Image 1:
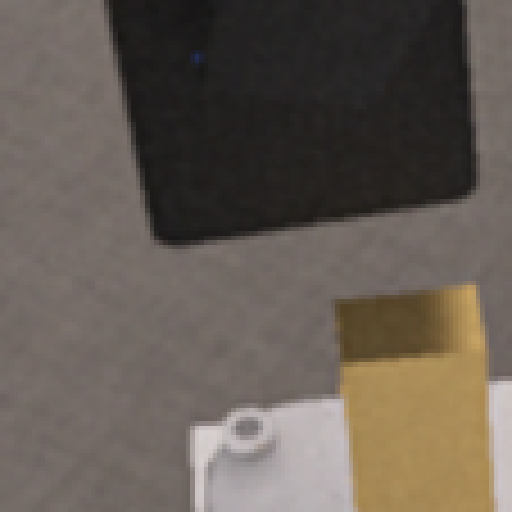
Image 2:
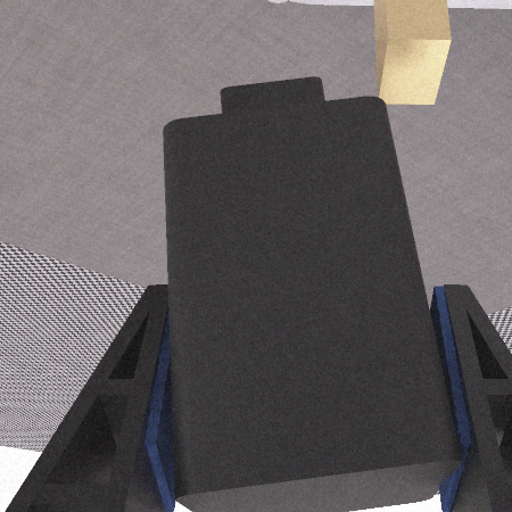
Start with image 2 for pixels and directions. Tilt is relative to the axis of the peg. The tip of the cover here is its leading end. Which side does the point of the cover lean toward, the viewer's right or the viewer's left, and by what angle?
The viewer's left, 7.6°
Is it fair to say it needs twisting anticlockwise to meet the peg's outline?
No
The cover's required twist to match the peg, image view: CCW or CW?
CW
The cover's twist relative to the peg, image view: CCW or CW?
CCW
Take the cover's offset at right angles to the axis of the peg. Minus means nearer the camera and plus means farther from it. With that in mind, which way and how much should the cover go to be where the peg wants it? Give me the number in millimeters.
-7.1 mm
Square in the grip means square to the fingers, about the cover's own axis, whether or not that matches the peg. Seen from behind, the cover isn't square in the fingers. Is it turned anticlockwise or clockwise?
anticlockwise
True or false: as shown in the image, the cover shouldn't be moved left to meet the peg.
True
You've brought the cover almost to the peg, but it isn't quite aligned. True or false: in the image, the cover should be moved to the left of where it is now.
False
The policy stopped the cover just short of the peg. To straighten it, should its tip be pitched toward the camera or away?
Its tip should be pitched away from the camera.
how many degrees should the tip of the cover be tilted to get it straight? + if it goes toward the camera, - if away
-1.7°
